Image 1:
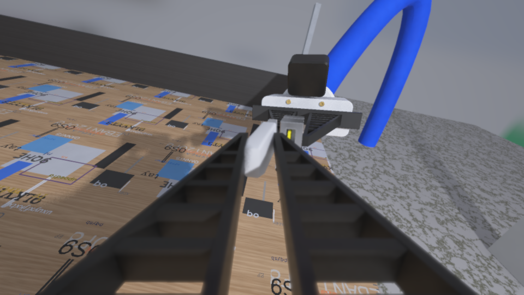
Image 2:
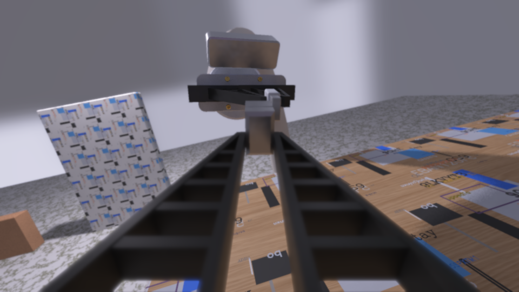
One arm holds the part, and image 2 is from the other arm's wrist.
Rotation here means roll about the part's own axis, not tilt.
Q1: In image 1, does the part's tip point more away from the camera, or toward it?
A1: away
